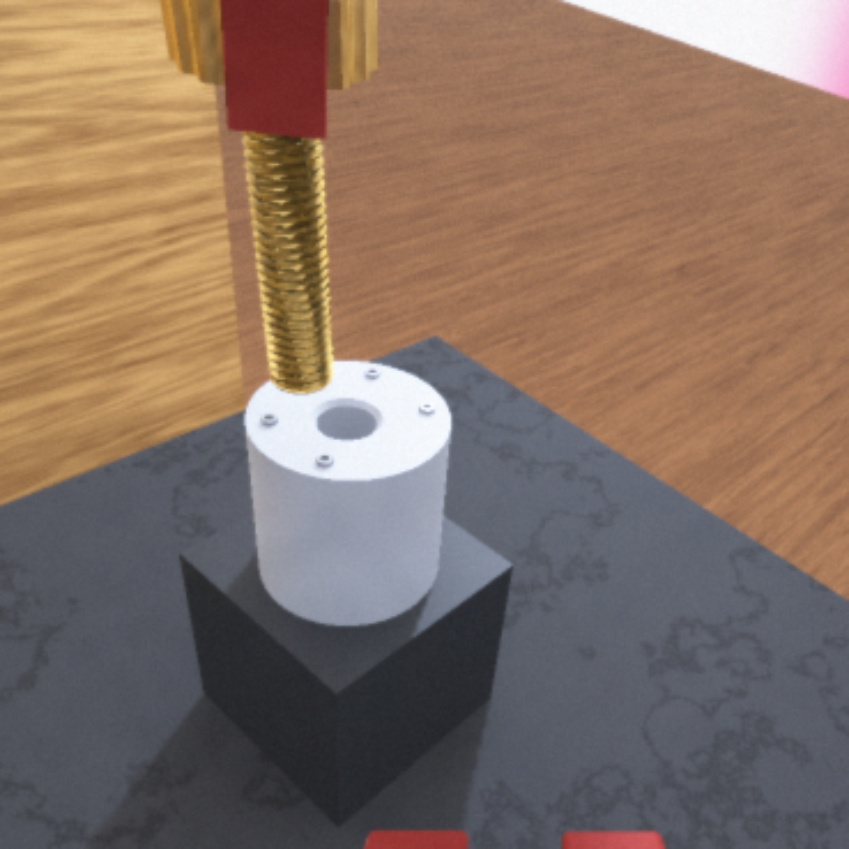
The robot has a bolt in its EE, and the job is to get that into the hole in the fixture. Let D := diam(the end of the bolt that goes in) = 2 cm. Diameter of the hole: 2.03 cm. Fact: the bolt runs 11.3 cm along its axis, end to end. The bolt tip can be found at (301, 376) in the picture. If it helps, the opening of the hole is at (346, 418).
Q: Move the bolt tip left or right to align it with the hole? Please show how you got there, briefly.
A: Bottom at (301, 376), hole at (346, 418)
Gap along the axis ≈ 21.5 mm
Pushed straight in, it lands at (304, 432)
Its miss has a component of 42.8 px left
Scale that way ≈ 3.08 px/mm
Offset = 42.8 / 3.08 = 13.9 mm
=> Right
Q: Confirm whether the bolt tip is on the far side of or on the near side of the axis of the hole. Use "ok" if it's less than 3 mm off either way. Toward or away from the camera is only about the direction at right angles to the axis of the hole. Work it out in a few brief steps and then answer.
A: Bottom at (301, 376), hole at (346, 418)
Gap along the axis ≈ 21.5 mm
Pushed straight in, it lands at (304, 432)
Its miss has a component of 13.5 px to the near side
Scale that way ≈ 1.79 px/mm
Offset = 13.5 / 1.79 = 7.5 mm
=> Near side
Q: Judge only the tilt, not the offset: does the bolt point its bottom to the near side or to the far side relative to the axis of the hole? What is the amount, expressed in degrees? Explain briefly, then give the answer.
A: If it were straight, the bolt would be seen about 57° from end-on
It's seen about 53° from end-on
Its top leans 57 - 53 = 4° to the near side, so its bottom points to the far side
=> Far side, 4 degrees
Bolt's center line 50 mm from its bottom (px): (289, 228)
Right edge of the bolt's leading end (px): (331, 376)
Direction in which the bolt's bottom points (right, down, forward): [-0.11, 0.71, 0.69]
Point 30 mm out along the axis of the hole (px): (346, 341)
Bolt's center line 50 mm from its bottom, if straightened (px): (295, 224)
